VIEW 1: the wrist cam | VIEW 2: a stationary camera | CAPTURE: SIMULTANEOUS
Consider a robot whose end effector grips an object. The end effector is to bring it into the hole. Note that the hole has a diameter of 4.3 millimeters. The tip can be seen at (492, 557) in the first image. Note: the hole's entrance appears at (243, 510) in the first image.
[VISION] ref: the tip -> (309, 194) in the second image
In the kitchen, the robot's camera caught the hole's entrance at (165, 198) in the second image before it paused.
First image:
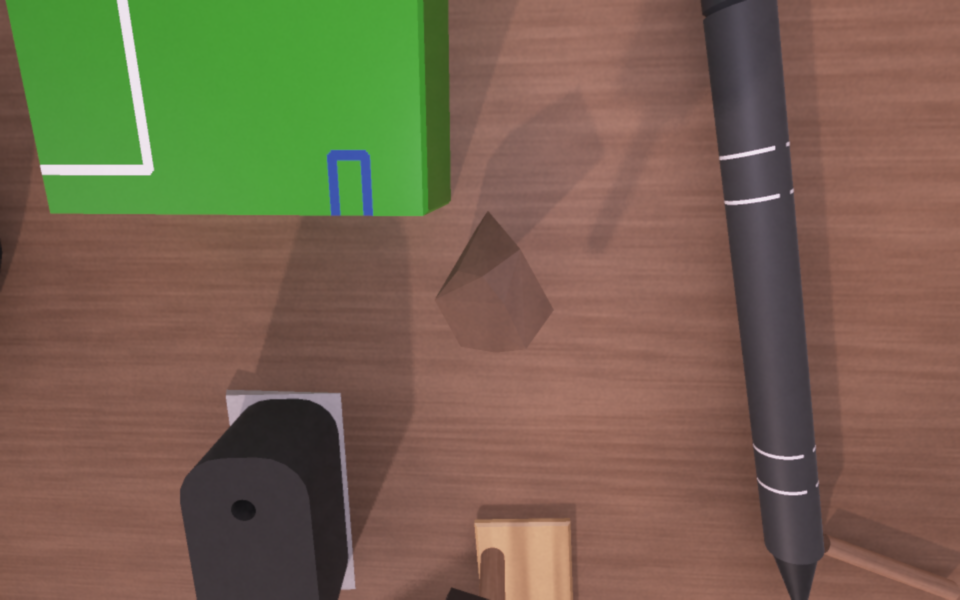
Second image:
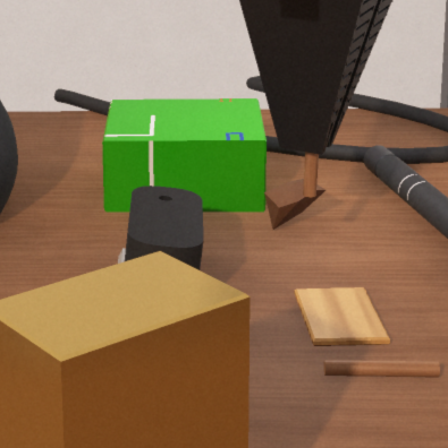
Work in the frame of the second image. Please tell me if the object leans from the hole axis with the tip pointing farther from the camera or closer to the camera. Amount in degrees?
0°
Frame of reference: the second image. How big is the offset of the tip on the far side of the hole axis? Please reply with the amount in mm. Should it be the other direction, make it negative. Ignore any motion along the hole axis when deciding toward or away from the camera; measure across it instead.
-1.1
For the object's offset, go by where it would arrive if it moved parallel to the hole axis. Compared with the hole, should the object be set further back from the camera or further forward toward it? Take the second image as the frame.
Further back
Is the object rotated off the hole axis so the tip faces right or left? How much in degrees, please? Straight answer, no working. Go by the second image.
right, 5°
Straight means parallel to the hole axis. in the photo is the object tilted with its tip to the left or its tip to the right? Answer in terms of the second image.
right
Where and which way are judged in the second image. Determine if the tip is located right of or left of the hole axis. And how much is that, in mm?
right, 43.6 mm
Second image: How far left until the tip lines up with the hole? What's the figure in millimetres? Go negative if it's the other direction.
43.6
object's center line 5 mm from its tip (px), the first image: (492, 581)
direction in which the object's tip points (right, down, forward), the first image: [0.04, -0.24, 0.97]
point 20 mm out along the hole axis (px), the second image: (172, 137)
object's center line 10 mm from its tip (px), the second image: (311, 163)
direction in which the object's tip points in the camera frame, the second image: [0.00, 0.96, 0.29]
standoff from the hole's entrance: 7.9 mm
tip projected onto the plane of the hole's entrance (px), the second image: (305, 218)
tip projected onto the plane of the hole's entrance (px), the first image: (489, 525)
